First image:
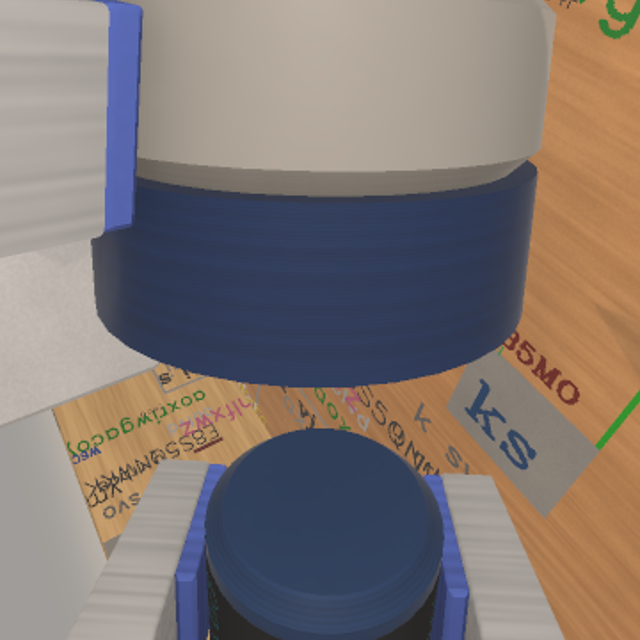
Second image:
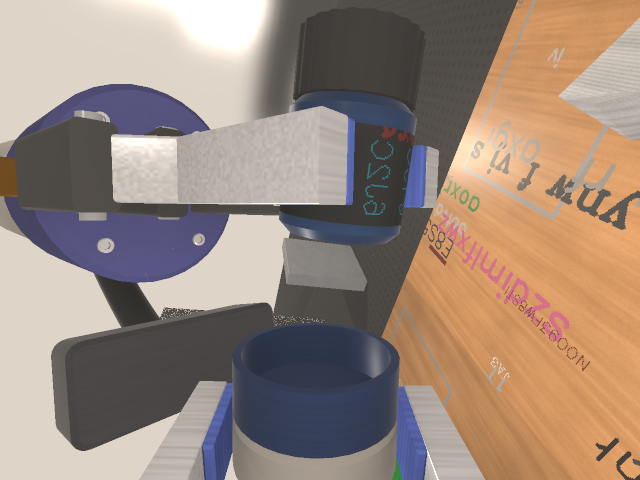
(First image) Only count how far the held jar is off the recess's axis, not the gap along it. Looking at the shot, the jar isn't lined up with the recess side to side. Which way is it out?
Right

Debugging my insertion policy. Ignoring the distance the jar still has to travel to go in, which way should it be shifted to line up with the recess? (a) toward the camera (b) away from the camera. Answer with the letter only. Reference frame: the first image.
a

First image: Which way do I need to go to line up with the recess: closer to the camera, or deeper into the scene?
Closer to the camera.

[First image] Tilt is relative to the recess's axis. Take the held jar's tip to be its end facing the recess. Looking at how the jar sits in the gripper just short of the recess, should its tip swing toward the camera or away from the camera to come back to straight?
Its tip should swing 8° away from the camera.

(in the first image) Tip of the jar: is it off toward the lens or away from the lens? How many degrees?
Toward the lens, 8°

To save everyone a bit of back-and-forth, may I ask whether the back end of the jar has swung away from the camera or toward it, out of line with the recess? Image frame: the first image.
Away
